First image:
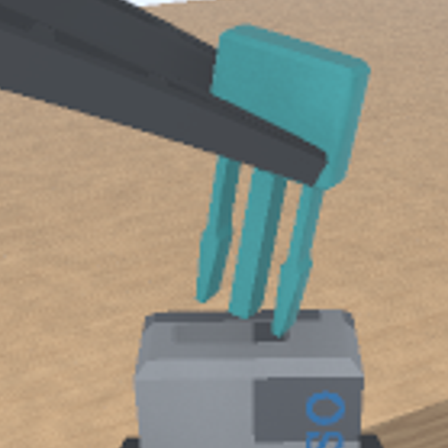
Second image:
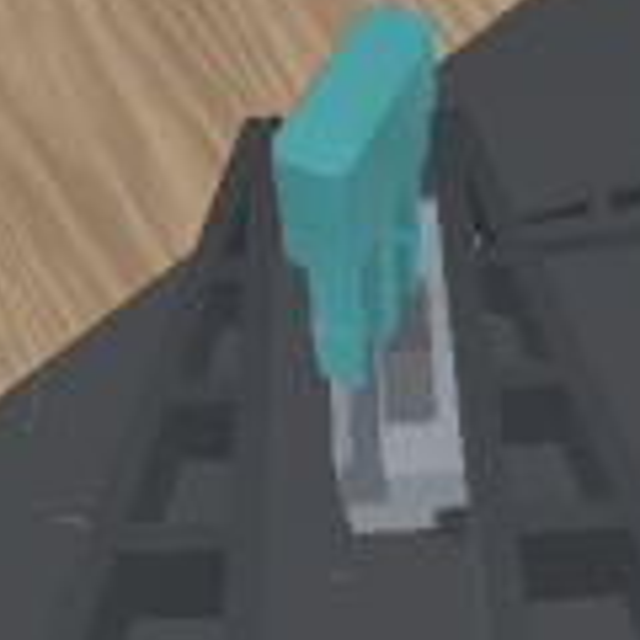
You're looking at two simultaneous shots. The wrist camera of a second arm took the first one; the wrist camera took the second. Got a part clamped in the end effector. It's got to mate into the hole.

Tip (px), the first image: [244, 311]
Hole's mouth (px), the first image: [230, 332]
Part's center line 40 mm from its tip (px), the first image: [285, 95]
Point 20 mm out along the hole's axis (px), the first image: [227, 226]
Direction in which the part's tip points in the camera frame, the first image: [-0.17, 0.77, 0.62]
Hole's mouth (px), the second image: [405, 348]
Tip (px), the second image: [370, 328]
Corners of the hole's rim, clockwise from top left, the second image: [374, 278], [426, 274], [437, 422], [383, 426]
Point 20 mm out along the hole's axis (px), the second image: [396, 288]
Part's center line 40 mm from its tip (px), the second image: [357, 130]
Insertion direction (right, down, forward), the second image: [0.07, 0.52, 0.85]
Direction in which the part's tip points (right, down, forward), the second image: [0.03, 0.66, 0.75]
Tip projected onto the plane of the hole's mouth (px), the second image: [371, 333]
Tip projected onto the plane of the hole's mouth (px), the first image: [245, 319]
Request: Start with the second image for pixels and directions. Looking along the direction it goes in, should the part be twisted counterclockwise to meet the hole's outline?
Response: Yes.
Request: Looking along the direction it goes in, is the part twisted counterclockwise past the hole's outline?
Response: No.
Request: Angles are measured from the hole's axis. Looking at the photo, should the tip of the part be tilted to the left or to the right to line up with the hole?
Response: To the right.
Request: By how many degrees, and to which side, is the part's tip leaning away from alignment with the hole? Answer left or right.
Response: 4 degrees, left
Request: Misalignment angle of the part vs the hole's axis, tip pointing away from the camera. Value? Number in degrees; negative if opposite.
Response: -10
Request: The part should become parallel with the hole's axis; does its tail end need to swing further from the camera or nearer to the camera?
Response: Nearer
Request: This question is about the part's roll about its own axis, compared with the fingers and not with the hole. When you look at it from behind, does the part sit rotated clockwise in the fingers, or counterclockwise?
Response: clockwise
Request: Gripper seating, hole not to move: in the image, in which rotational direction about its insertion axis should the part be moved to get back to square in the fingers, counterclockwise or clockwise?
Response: Counterclockwise
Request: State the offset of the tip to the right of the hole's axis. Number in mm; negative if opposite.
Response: -4
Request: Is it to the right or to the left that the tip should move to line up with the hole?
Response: Right
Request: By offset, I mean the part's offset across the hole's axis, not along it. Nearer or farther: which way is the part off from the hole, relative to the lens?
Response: Farther
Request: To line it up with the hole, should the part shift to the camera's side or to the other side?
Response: the camera's side
